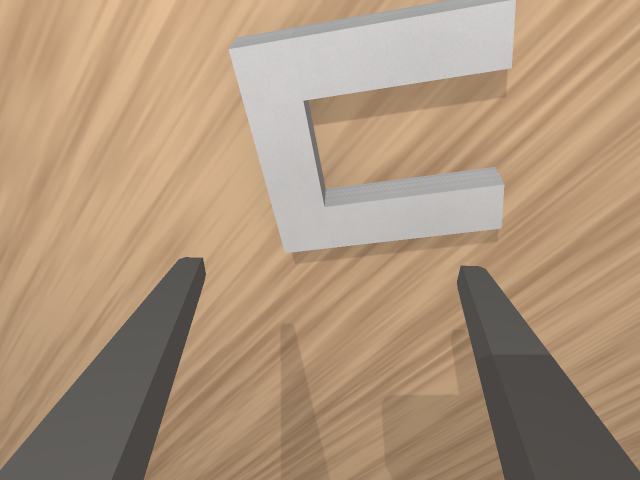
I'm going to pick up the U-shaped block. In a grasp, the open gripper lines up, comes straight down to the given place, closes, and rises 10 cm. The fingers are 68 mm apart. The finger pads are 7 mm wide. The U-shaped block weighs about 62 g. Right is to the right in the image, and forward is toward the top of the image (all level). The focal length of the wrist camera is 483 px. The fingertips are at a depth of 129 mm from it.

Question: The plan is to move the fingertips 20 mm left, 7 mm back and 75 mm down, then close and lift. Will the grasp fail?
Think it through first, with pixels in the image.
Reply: Open fingertips: (200, 156) and (369, 161)
Their height above the table: 5 mm
Way in: clear.
The fingers overlap it by 9 mm from their tips.
Width at the pads: 22 mm
Once gripped, the pads press on it about 10° from head-on.
Weight: about 62 g
Center of mass: (360, 142), 30 mm horizontally from the middle of where it's gripped
The pads can hold that.
Answer: No
